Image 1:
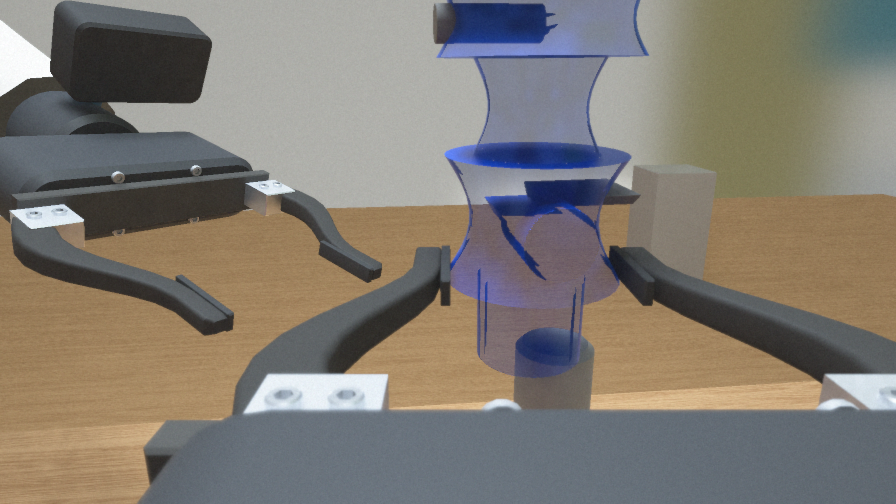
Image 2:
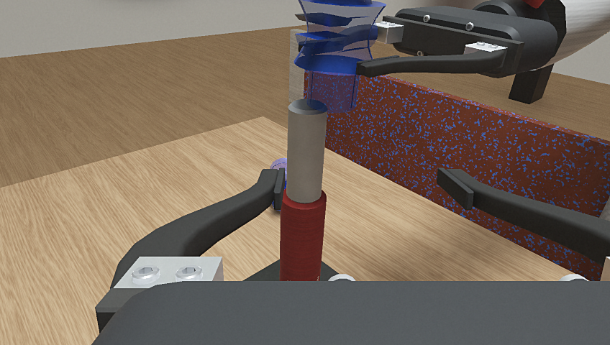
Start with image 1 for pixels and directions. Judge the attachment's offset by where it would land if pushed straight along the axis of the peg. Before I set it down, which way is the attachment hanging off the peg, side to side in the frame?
Left
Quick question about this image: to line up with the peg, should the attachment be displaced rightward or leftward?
It should be displaced rightward.
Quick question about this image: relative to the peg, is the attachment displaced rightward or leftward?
It's displaced leftward.
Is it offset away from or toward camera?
Toward
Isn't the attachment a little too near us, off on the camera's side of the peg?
Yes
